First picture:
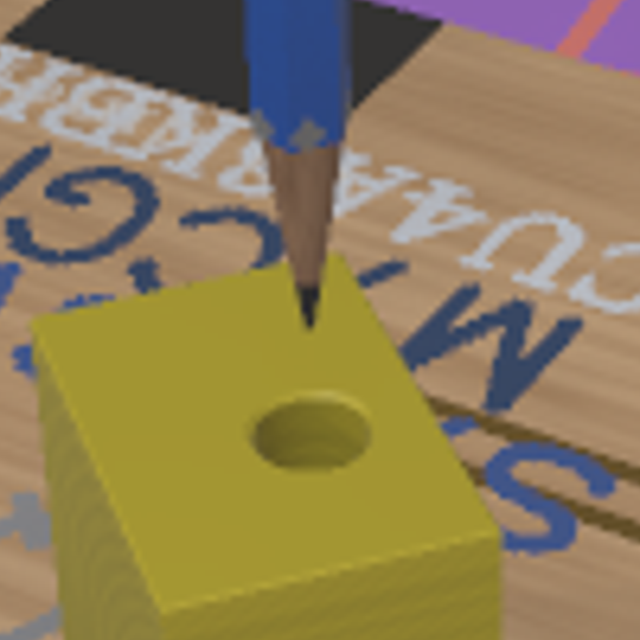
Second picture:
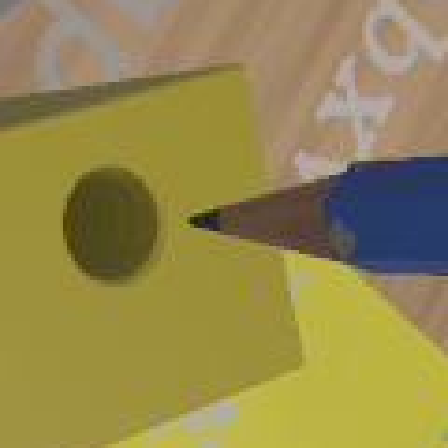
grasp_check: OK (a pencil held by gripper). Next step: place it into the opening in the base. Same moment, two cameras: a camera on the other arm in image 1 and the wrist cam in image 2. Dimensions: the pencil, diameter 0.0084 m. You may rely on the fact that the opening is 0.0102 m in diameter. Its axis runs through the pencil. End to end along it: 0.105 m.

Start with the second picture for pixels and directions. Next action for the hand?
It's lined up and straight, so guide it straight in.
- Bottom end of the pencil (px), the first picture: [309, 326]
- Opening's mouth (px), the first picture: [312, 430]
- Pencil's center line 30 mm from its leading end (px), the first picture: [297, 14]
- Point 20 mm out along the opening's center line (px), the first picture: [304, 237]
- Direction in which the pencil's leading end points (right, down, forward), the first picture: [0.05, 0.72, 0.69]
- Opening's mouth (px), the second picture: [115, 223]
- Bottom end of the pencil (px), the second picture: [192, 220]
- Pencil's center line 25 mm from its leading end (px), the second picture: [415, 216]
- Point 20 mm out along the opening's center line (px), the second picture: [263, 221]
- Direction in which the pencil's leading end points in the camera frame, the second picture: [-0.52, -0.01, 0.86]
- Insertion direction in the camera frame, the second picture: [-0.51, -0.01, 0.86]
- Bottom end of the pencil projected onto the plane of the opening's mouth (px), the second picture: [115, 222]
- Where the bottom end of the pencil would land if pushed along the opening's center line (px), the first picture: [313, 430]
